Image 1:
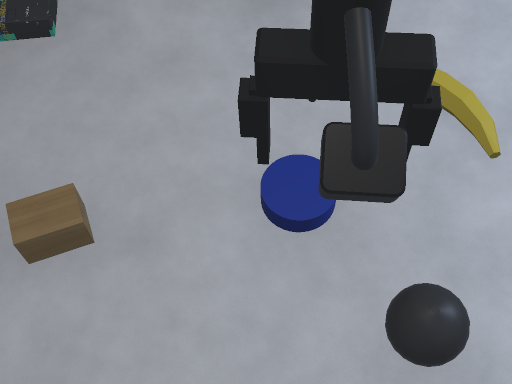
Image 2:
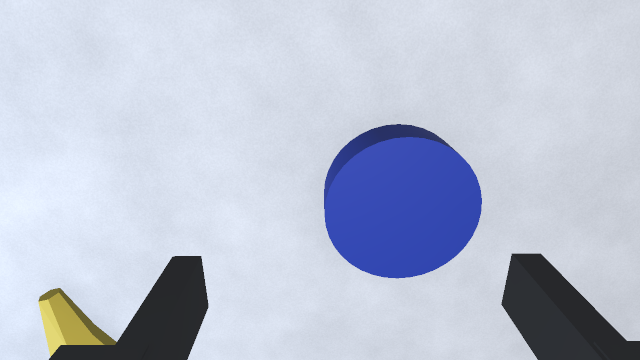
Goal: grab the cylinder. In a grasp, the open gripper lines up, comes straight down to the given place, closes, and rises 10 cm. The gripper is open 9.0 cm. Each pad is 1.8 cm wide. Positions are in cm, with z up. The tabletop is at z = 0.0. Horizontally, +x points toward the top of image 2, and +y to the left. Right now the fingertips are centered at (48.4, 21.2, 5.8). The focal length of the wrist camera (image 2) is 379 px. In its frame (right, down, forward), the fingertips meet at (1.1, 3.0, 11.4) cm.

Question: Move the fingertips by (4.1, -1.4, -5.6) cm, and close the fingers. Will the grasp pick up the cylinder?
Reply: No
